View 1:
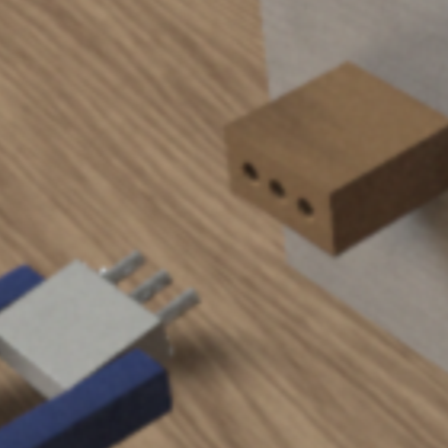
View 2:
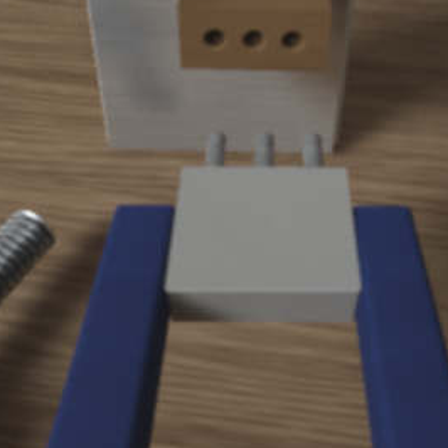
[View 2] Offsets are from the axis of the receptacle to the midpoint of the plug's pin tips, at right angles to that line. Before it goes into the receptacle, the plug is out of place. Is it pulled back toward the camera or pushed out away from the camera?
Pushed out
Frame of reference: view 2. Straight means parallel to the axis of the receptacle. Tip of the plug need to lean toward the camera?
No
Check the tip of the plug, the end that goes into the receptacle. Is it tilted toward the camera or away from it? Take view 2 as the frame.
Toward the camera
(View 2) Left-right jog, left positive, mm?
2.4 mm
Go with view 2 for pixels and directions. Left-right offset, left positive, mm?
-2.4 mm
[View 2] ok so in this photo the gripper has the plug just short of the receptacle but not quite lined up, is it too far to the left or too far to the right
too far to the right
